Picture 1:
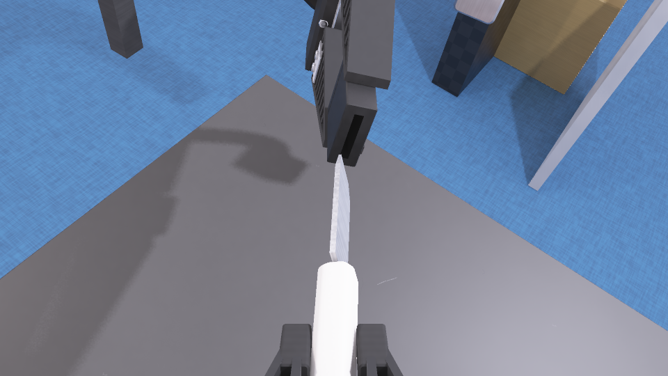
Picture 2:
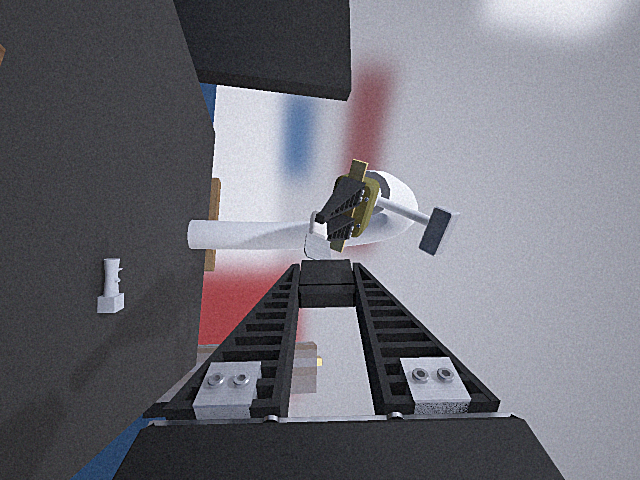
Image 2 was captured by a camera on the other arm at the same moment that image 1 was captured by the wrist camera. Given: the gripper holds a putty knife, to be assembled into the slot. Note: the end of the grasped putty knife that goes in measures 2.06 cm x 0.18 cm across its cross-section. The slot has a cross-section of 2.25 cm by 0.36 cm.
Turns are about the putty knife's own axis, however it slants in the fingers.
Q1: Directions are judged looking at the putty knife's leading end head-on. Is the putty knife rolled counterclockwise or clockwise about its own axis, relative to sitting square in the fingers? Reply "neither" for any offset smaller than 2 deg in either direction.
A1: Clockwise

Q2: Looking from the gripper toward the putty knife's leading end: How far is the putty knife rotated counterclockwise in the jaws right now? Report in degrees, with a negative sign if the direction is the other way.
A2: 11

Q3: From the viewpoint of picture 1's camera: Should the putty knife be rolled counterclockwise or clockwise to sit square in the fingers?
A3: Clockwise
